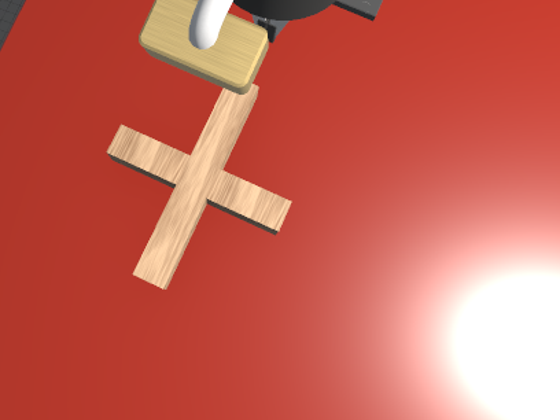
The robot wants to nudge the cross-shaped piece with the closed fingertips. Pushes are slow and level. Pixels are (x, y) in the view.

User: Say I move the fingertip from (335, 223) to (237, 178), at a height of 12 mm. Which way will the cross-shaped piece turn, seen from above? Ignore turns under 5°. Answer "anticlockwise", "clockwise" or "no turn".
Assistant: anticlockwise
